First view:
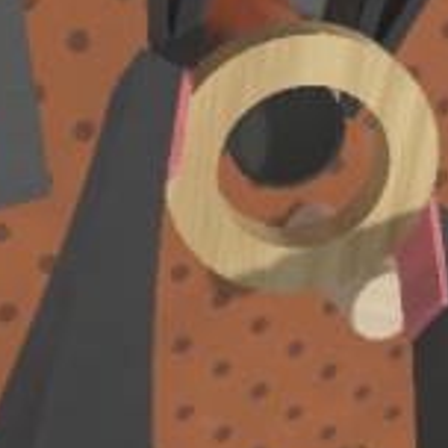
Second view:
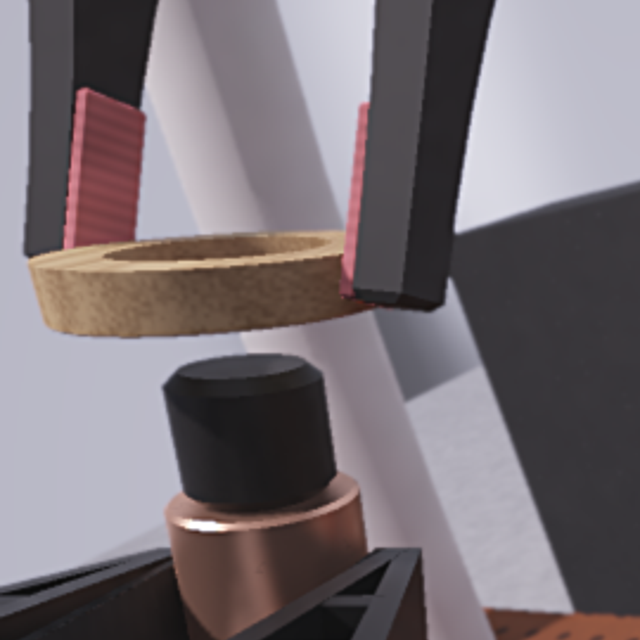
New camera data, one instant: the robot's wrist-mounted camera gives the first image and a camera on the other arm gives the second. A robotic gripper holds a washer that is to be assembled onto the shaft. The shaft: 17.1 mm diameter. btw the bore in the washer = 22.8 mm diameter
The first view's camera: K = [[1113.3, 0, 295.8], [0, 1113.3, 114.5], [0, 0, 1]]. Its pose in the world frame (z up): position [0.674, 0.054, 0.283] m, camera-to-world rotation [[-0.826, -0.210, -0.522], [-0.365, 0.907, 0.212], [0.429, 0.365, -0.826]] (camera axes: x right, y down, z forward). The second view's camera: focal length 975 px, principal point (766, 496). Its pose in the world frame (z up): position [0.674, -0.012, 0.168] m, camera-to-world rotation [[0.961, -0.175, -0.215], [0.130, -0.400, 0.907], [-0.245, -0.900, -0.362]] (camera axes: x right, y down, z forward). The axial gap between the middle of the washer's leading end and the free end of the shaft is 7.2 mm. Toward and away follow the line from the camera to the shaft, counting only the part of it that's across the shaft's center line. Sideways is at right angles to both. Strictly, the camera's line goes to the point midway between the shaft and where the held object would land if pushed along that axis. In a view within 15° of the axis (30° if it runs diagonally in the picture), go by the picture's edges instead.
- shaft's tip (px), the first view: (288, 138)
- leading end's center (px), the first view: (294, 149)
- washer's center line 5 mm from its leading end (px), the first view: (302, 164)
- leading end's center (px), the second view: (234, 306)
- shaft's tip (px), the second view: (242, 365)
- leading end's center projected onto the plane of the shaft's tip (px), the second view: (245, 367)
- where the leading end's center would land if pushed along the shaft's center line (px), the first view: (285, 130)
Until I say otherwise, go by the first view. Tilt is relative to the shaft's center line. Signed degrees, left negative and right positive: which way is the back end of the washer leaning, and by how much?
+2°
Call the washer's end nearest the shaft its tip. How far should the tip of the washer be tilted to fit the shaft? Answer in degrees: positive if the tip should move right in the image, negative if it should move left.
+2°
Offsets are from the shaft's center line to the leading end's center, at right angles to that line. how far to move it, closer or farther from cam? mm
farther, 1.4 mm
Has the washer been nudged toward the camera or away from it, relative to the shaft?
Toward it
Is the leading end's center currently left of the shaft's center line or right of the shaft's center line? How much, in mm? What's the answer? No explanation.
0.0 mm
